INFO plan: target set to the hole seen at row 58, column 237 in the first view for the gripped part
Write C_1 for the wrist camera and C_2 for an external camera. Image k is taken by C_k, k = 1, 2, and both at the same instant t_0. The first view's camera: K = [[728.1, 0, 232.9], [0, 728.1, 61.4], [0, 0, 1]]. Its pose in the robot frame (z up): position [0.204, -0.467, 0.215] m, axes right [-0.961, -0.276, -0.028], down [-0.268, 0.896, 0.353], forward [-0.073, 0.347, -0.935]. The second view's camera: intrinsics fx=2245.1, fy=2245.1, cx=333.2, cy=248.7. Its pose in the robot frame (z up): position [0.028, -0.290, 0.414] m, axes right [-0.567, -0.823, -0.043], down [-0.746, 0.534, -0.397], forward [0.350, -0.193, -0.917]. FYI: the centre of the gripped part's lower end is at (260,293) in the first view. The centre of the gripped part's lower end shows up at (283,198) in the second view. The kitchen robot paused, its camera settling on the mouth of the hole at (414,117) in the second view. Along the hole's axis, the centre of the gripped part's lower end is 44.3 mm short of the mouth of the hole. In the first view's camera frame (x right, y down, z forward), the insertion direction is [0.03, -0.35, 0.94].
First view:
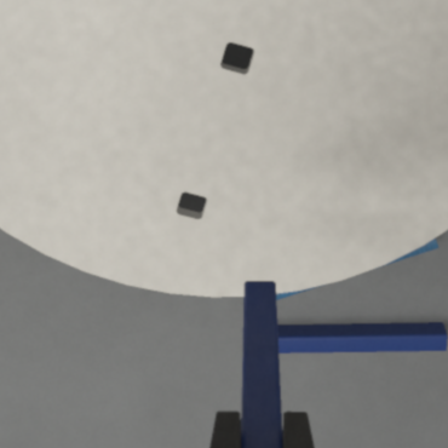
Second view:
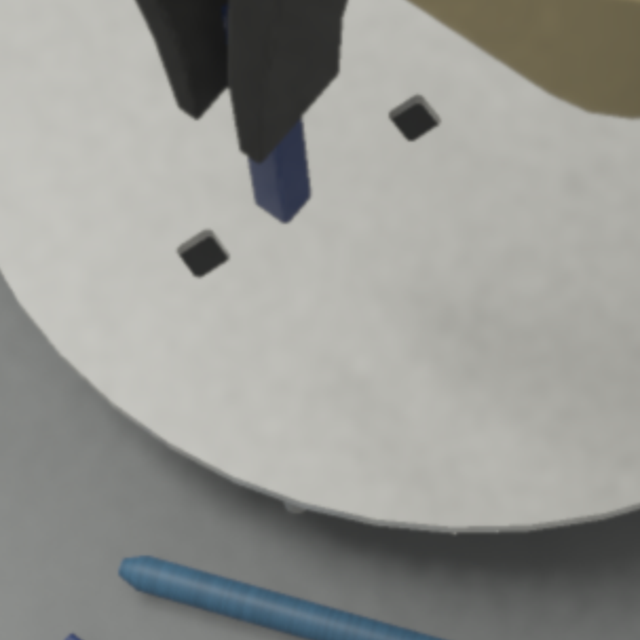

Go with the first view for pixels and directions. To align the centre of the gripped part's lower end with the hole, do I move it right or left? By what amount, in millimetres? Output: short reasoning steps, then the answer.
Tip at (260,293), hole at (237,58)
Gap along the axis ≈ 44.3 mm
Pushed straight in, it lands at (259,194)
Its miss has a component of 24.0 px right
Scale that way ≈ 3.54 px/mm
Offset = 24.0 / 3.54 = 6.8 mm
=> 6.8 mm left
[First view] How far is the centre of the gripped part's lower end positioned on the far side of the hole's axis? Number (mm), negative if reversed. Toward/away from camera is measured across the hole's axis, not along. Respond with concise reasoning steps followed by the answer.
The first view: tip at (260,293), hole at (237,58)
The second view: tip at (283,198), hole at (414,117)
Let g be the gap along the axis, d the offset away from the first view's camera, and s the offset to the right in the first view
s ≈ 6.8 mm
In the first view it looks 55.0 mm out along the axis: 0.35 g + 0.94 d - 0.05 s = 55.0
In the second view it looks -13.0 mm out along the axis: 0.45 g - 0.68 d - 0.58 s = -13.0
Solving: g = 44.1 mm, d = 42.5 mm
=> 42.5
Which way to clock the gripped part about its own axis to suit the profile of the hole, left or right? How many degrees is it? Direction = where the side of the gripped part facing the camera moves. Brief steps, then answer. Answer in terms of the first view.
Across its tip, its midline runs from (244,293) to (276,293)
Matched to the hole, that would run from (244,289) to (275,297)
So it's rolled about 17° left
=> 17° right
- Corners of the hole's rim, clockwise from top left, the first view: (227,41), (255,49), (247,75), (219,67)
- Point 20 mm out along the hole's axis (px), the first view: (235,86)
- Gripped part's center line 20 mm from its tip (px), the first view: (260,354)
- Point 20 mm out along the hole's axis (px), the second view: (413,68)
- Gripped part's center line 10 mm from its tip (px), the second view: (279,172)
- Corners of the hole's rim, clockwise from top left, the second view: (385,113), (419,91), (444,122), (409,144)
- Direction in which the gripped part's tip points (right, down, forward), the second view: [0.04, 0.40, 0.92]
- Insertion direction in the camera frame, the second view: [0.04, 0.40, 0.92]
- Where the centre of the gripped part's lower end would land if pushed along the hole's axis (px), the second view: (298,298)
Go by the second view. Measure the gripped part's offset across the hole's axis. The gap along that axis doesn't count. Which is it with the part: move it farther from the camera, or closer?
Move it farther from the camera, 35.4 mm.
